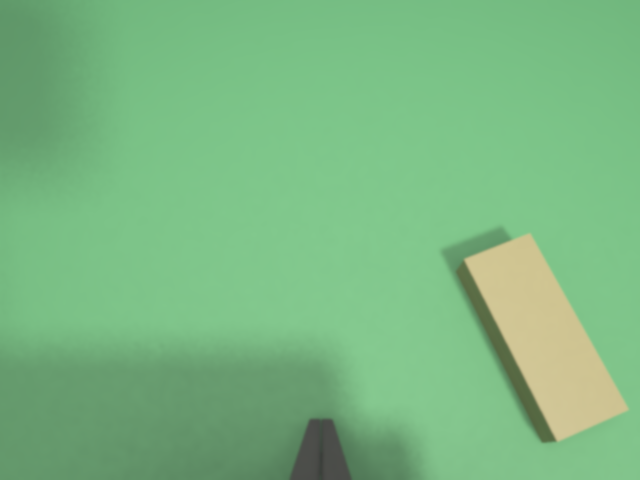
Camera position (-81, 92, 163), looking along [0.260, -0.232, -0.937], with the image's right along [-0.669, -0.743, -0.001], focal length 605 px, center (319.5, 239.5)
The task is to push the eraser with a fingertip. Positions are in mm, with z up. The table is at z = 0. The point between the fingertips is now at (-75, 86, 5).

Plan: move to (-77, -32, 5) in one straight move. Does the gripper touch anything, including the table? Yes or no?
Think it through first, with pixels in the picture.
Path of the gripper's tip: (320, 426) to (622, 152)
Height above the table: 5 mm to 5 mm
After 51 mm, a finger hits the eraser at (475, 290).
Answer: Yes

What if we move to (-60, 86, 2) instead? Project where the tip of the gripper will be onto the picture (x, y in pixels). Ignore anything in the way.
(284, 385)

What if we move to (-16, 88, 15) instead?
(165, 252)
